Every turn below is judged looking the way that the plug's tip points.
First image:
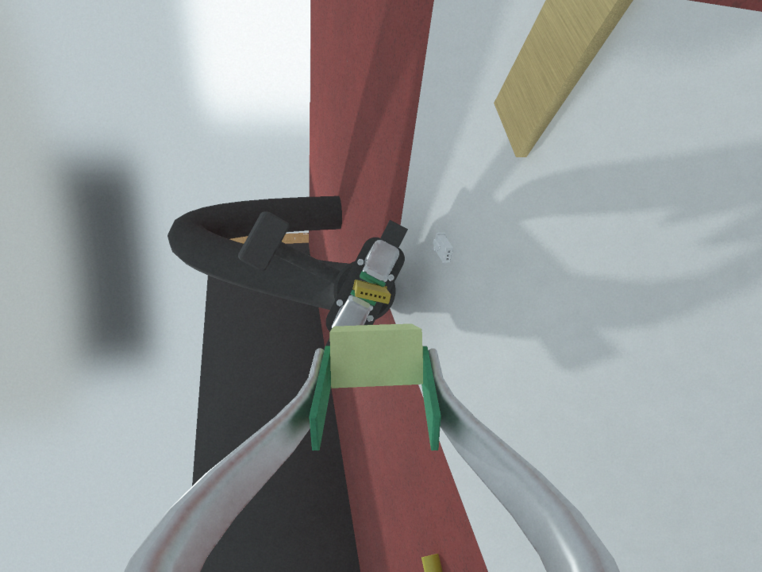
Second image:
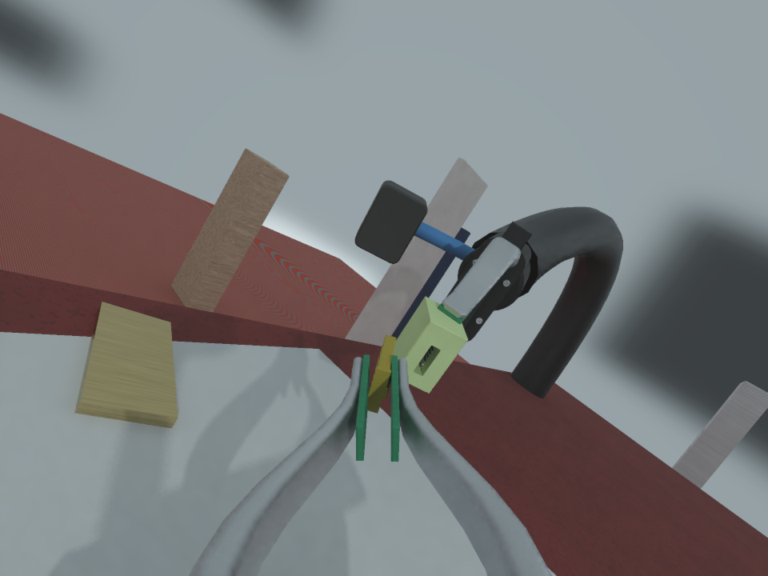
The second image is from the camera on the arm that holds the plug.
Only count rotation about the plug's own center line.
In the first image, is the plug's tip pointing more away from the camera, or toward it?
Toward
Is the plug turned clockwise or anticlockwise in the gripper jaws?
Clockwise
